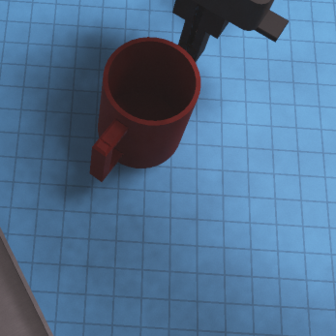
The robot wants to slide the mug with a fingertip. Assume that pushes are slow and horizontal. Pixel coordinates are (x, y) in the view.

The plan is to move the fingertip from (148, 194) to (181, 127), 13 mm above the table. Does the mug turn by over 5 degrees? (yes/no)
yes
